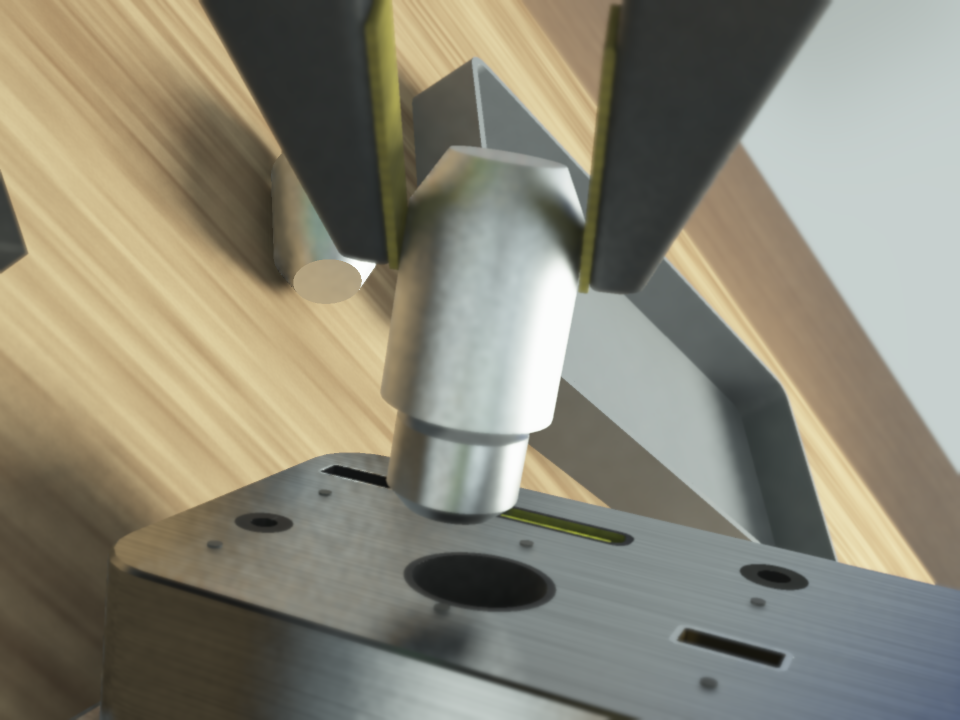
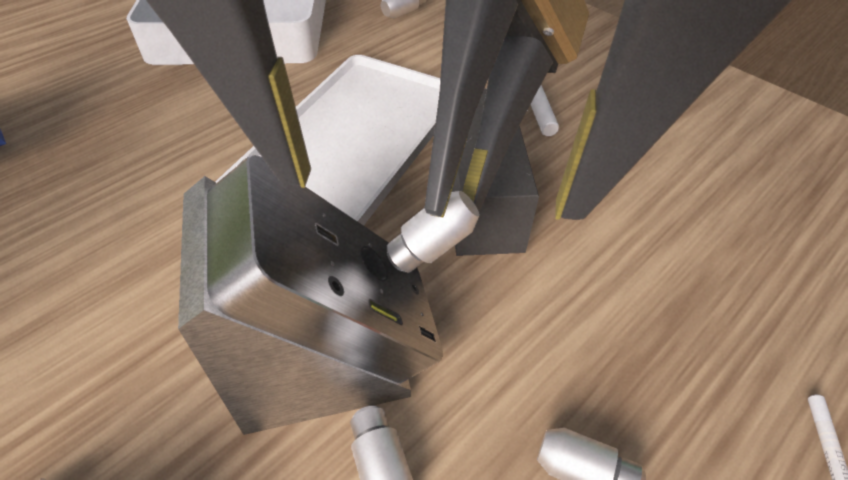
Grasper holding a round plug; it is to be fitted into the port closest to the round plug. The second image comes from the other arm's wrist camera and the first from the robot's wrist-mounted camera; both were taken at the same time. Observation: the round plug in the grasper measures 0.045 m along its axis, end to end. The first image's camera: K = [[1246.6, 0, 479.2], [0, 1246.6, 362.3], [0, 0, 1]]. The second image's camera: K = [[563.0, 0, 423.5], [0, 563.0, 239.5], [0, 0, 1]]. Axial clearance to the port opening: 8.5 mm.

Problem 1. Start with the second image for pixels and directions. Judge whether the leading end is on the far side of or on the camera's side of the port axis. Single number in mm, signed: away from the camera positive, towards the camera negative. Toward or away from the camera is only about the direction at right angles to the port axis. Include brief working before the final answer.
The second image: leading end at (396, 260), port at (374, 263)
The first image: leading end at (448, 505), port at (479, 580)
Let g be the gap along the axis, d the offset away from the second image's camera, and s the offset downward in the second image
s ≈ 4.5 mm
In the second image it looks 9.3 mm out along the axis: 0.91 g + 0.41 d = 9.3
In the first image it looks -5.1 mm across the axis (right is positive): -0.94 d - 0.35 s = -5.1
Solving: g = 8.5 mm, d = 3.7 mm
So: 3.7
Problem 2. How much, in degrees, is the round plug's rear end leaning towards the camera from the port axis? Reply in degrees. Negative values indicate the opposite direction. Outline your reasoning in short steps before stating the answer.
Leading end at (396, 260)
30 mm back along its center line: (443, 223)
If it were straight, that would be at (446, 226)
The difference has a component of 0.6 px towards the camera
At about 0.61 px/mm, that's 0.6 / 0.61 = 1.0 mm
Its rear end leans asin(1.0 / 30) = 2° that way, so its leading end points away from the camera
So: 2
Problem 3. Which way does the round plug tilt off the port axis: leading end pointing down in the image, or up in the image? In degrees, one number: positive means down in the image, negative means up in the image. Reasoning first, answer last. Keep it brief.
Leading end at (396, 260)
30 mm back along its center line: (443, 223)
If it were straight, that would be at (446, 226)
The difference has a component of 4.4 px up in the image
At about 2.18 px/mm, that's 4.4 / 2.18 = 2.0 mm
Its rear end leans asin(2.0 / 30) = 4° that way, so its leading end points down in the image
So: 4
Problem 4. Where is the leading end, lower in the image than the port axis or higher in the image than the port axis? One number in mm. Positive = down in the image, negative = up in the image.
4.5
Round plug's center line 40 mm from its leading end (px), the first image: (500, 201)
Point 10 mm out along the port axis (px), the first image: (488, 506)
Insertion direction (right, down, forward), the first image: [-0.11, 0.97, 0.20]
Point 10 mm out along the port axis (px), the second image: (390, 252)
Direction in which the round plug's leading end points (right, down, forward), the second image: [-0.74, 0.57, 0.35]
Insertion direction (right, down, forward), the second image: [-0.79, 0.52, 0.32]
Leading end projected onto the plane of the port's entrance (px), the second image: (382, 269)
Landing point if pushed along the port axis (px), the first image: (442, 567)
